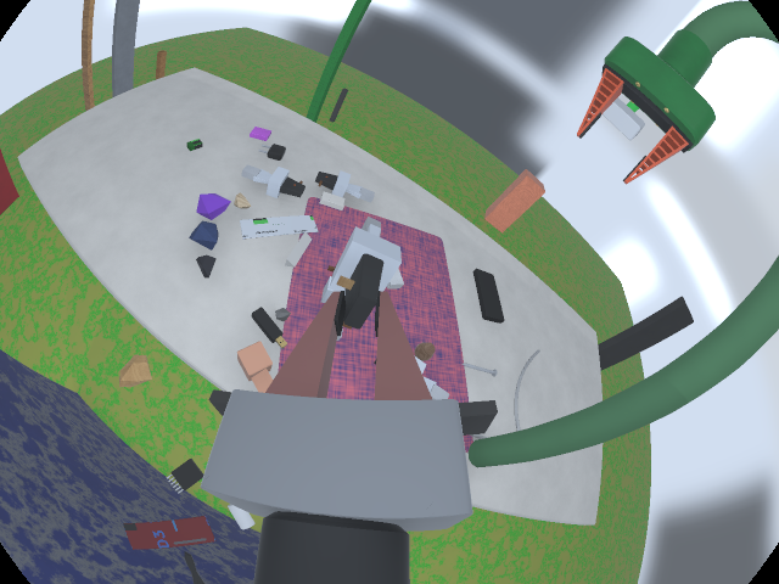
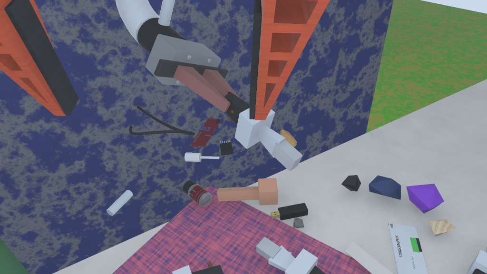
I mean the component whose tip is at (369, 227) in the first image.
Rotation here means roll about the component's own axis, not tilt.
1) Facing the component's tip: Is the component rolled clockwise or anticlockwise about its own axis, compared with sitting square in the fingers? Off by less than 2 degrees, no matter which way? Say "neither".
anticlockwise

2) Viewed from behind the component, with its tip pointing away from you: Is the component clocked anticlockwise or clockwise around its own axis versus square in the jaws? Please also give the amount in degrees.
clockwise, 28 degrees

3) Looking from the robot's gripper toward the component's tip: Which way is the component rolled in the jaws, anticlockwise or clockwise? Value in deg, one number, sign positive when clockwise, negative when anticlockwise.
+28

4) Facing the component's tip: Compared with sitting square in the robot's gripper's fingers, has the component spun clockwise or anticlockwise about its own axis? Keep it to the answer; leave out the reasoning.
anticlockwise
